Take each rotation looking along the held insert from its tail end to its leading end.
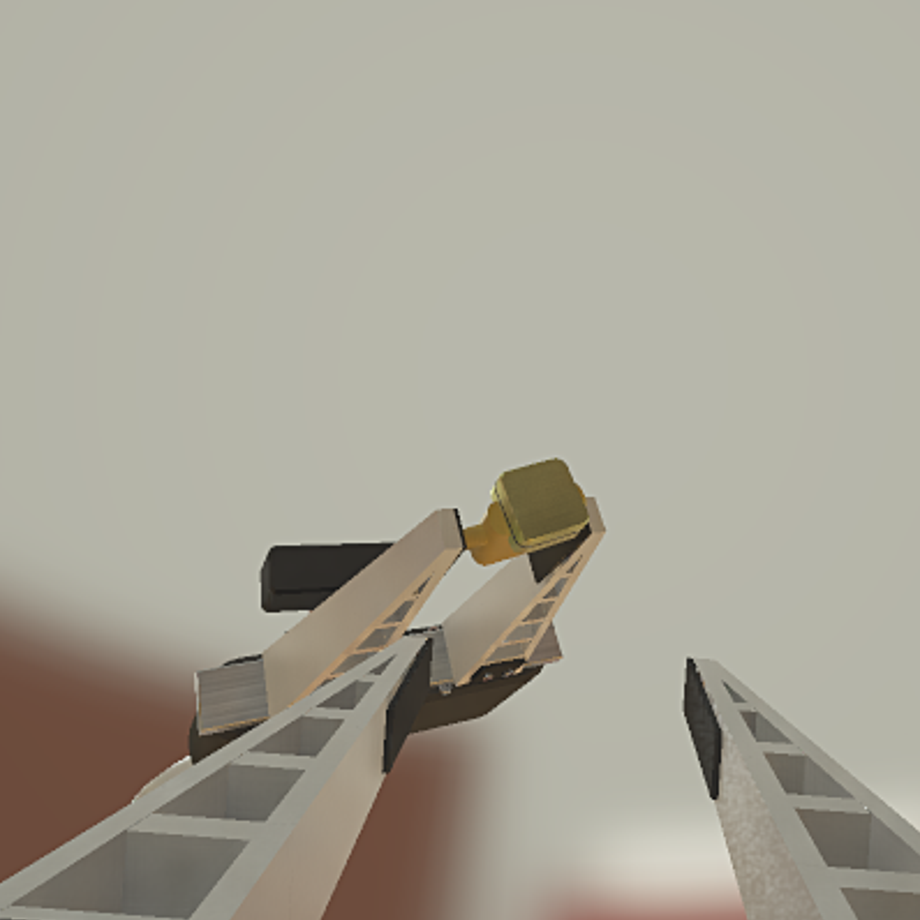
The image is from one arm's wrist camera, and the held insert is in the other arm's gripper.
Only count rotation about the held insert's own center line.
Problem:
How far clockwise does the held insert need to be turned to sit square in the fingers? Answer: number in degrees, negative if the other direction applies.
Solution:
-8

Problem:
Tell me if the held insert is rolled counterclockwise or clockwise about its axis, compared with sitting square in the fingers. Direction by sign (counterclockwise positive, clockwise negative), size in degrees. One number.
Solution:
-8

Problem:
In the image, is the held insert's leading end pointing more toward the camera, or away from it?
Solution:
Toward
